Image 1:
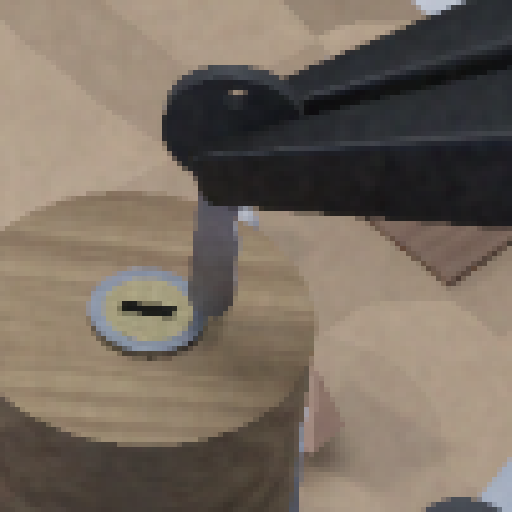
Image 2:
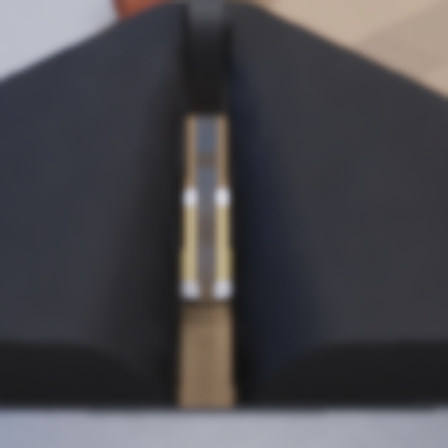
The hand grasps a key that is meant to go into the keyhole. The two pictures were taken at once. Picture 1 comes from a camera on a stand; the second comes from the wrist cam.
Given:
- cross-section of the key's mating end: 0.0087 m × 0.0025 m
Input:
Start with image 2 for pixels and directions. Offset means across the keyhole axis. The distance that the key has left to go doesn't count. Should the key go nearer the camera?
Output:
No
